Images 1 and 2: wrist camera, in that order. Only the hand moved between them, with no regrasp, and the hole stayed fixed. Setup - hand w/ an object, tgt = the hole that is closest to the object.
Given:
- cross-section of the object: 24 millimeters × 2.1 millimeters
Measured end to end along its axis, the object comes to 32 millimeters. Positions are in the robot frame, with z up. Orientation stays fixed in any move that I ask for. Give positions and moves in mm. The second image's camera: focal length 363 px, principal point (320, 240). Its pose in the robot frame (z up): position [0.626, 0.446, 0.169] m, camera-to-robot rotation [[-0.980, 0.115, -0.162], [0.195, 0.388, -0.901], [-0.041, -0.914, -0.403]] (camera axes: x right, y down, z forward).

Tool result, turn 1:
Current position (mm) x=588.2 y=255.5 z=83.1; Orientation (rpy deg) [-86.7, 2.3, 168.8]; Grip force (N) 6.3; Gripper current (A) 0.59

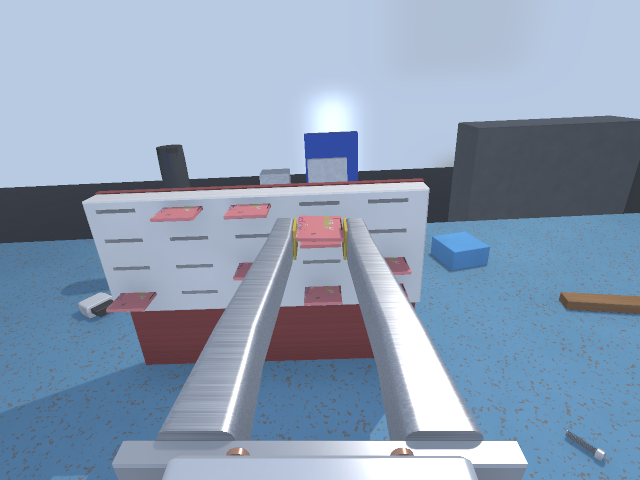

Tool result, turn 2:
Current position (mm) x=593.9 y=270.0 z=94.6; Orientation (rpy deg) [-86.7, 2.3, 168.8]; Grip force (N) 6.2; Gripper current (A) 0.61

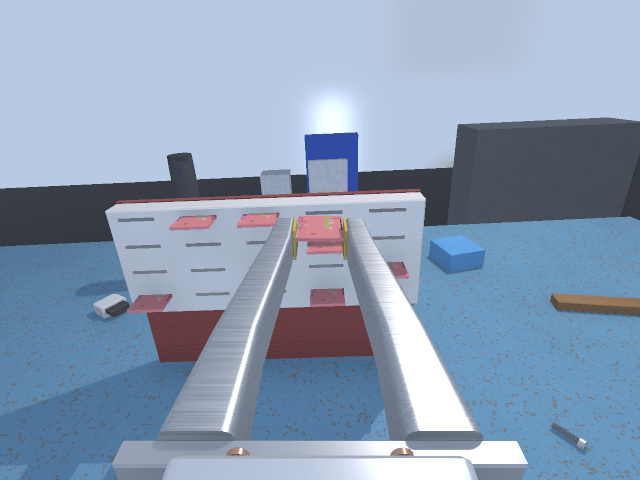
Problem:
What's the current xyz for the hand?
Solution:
x=593.9 y=270.0 z=94.6

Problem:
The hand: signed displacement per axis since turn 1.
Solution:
x=5.7 y=14.5 z=11.5

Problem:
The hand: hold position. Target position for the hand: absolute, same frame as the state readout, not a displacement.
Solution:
x=593.9 y=270.0 z=94.6
